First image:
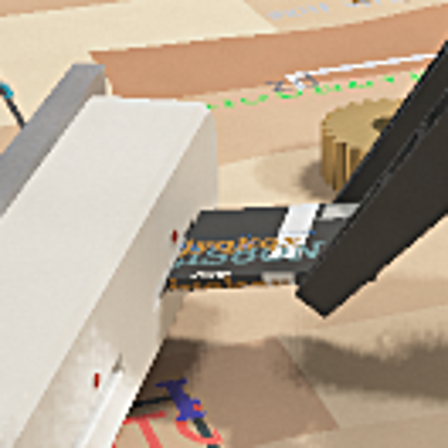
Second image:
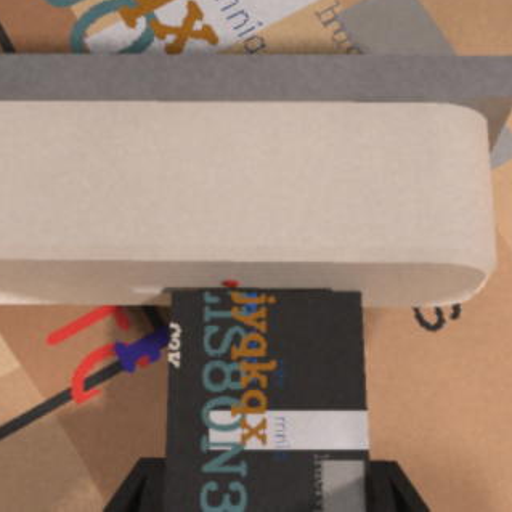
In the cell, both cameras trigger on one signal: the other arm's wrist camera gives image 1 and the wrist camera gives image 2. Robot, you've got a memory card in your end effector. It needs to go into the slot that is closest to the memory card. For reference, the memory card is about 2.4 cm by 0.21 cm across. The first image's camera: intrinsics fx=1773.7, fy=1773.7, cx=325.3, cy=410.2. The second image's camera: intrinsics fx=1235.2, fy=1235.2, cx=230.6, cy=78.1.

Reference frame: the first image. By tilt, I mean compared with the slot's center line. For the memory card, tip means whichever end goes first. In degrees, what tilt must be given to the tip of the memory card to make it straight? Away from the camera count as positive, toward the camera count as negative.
-3°
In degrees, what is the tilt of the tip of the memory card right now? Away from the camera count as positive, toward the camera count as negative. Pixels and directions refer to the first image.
+3°
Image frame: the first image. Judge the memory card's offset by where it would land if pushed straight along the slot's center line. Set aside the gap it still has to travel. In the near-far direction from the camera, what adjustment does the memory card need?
Move it nearer the camera.
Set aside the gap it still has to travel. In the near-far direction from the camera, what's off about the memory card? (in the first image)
It's too far from the camera.
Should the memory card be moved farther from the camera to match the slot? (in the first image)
No
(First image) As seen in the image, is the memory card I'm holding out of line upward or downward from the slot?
upward
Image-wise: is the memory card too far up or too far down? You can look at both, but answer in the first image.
Too far up
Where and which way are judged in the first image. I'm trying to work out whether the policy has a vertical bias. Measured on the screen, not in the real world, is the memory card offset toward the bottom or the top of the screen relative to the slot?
Top
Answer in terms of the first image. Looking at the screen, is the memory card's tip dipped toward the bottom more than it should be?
Yes
